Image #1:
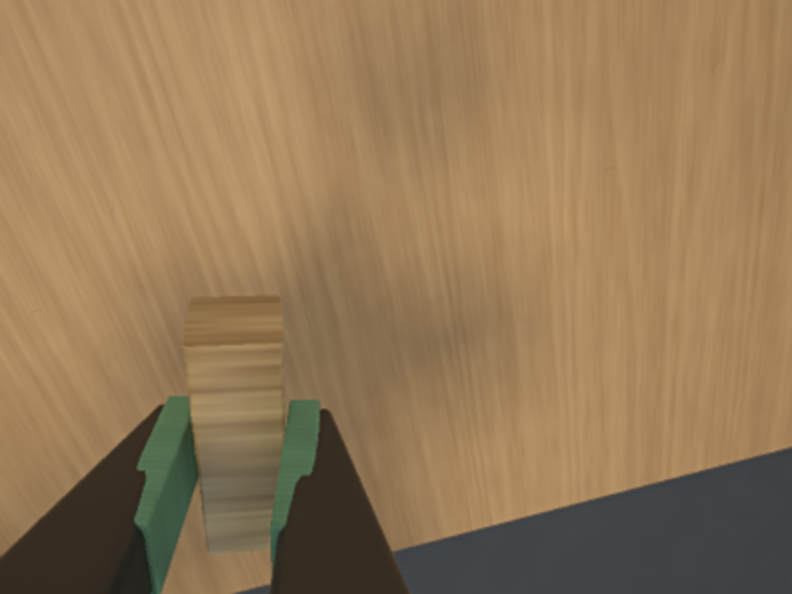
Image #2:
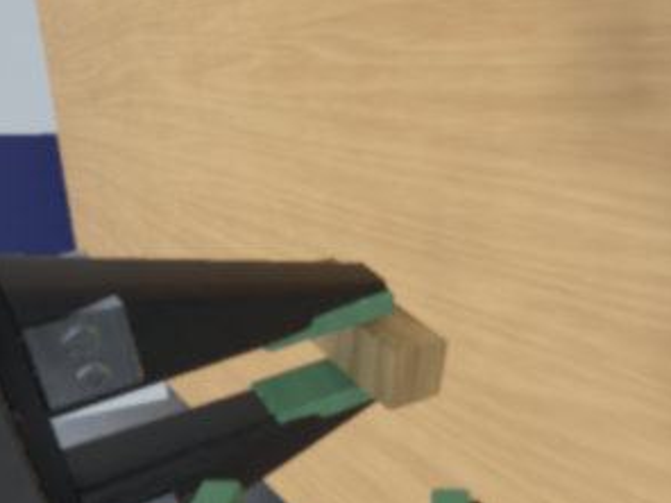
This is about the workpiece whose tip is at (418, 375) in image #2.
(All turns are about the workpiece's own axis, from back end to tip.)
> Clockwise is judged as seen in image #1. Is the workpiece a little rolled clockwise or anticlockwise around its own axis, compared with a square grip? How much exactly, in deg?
8° anticlockwise
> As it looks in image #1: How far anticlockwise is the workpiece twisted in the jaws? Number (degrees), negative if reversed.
8
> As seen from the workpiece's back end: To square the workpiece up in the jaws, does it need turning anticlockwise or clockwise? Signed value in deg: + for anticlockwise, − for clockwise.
-8
